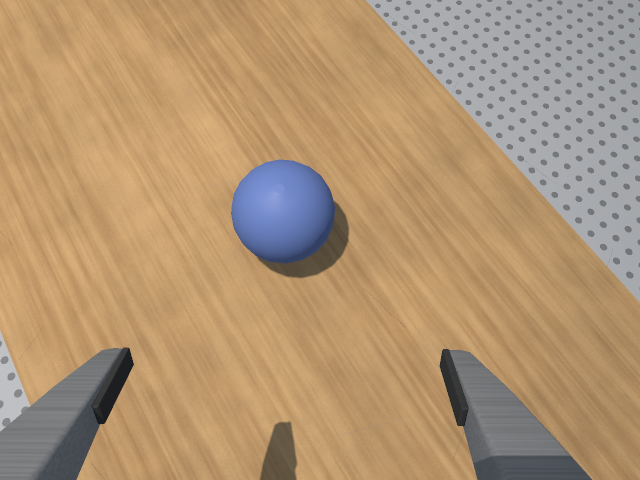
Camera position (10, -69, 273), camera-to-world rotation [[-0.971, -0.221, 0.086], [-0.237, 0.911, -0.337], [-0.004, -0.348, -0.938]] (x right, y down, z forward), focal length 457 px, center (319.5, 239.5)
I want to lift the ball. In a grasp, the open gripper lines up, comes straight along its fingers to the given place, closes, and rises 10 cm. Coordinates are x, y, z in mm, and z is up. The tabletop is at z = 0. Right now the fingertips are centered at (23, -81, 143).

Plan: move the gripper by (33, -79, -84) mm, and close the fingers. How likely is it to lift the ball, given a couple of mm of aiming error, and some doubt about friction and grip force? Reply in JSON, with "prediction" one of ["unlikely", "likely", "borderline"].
{"prediction": "unlikely"}

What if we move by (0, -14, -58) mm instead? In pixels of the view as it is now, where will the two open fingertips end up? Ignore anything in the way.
(200, 337) and (411, 338)

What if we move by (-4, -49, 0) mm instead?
(202, 204) and (476, 205)

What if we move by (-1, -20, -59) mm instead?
(208, 324) and (416, 325)

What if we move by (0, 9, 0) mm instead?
(119, 388) and (435, 390)
